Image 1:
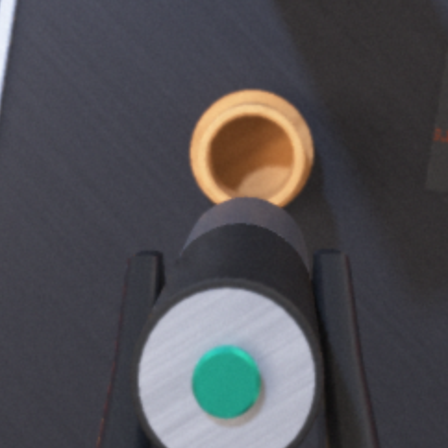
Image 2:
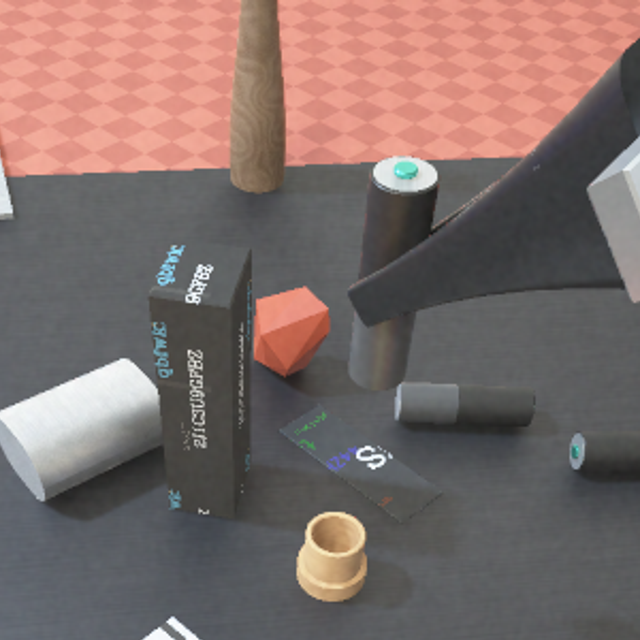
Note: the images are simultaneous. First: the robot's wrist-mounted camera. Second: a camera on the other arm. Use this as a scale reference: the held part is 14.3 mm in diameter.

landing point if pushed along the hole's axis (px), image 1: (248, 192)
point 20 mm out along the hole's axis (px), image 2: (342, 488)
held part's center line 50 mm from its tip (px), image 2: (405, 173)
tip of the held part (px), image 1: (246, 258)
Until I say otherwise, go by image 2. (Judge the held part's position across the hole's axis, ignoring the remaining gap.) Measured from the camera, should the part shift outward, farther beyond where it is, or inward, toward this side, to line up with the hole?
Outward
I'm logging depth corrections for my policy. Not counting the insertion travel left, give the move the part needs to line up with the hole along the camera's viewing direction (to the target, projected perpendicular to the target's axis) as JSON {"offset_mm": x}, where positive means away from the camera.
{"offset_mm": 3.0}
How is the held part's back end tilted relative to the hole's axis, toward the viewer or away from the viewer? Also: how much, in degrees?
toward, 1°
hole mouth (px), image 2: (336, 533)
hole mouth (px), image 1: (251, 159)
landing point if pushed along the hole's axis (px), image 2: (350, 542)
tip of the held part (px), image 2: (377, 372)
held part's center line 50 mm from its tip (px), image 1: (226, 379)
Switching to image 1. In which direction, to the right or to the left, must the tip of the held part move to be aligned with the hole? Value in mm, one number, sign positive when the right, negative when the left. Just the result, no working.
0.5
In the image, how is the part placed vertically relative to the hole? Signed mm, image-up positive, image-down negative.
-5.7 mm
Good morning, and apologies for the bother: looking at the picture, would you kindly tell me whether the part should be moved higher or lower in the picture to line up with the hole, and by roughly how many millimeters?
Higher, by 5.7 mm
